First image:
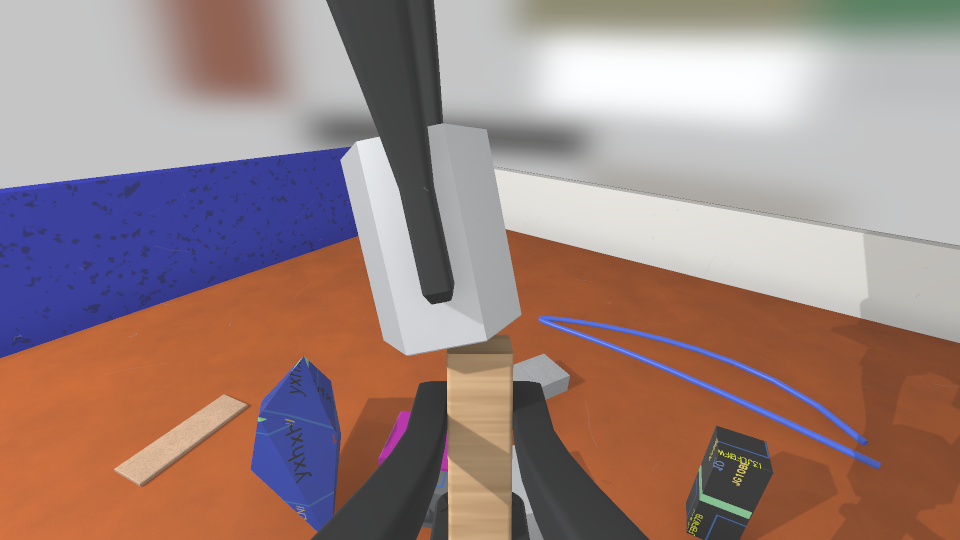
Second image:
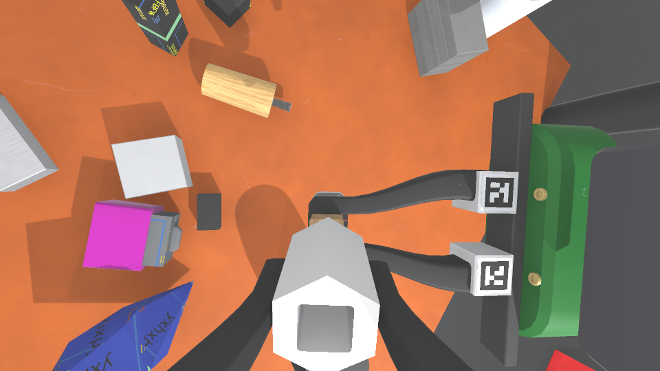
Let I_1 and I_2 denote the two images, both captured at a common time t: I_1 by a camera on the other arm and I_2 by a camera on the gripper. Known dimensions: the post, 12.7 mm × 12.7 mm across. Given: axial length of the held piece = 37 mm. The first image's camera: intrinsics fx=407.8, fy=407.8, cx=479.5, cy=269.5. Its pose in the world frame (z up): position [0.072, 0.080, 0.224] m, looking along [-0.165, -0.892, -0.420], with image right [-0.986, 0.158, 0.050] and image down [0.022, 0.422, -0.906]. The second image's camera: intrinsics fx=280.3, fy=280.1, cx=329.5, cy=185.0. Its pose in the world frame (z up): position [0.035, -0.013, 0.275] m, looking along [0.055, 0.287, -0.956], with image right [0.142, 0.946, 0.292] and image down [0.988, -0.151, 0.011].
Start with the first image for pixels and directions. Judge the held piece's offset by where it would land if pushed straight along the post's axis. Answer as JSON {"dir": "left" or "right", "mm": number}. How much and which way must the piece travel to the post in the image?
{"dir": "right", "mm": 5.6}
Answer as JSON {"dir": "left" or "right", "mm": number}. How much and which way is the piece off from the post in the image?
{"dir": "left", "mm": 5.6}
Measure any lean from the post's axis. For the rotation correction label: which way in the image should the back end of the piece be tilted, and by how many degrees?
Right, 11°
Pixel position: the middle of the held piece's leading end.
[452, 328]
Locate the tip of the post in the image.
[480, 343]
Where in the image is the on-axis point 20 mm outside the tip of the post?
[480, 245]
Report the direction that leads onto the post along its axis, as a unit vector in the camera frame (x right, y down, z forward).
[0.00, 0.99, 0.13]
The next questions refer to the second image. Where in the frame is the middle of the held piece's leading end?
[326, 253]
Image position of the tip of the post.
[326, 236]
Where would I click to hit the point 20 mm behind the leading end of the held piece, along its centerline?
[326, 286]
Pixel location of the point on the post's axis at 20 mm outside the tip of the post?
[324, 252]
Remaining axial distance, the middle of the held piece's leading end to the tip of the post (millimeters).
3.2 mm
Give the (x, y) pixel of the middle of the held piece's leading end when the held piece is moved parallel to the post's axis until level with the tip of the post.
[327, 251]
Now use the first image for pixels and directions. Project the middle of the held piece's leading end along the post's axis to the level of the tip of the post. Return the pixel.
[452, 344]
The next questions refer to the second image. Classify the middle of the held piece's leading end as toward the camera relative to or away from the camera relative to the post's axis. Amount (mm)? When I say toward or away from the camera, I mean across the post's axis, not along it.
5.5 mm away
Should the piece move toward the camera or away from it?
toward
